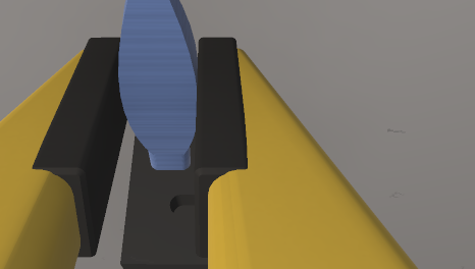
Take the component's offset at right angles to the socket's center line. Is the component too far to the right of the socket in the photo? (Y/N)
N
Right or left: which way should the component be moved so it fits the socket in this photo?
right
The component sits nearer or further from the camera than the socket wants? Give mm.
Further, 4.6 mm.
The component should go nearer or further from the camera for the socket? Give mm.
Nearer, 4.6 mm.
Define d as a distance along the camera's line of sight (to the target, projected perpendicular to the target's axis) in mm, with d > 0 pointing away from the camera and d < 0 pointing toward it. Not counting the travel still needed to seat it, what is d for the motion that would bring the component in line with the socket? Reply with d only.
-4.6
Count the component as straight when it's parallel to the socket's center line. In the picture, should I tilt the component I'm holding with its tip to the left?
No
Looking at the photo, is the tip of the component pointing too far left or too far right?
It's pointing too far left.
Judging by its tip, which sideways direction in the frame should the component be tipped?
Right
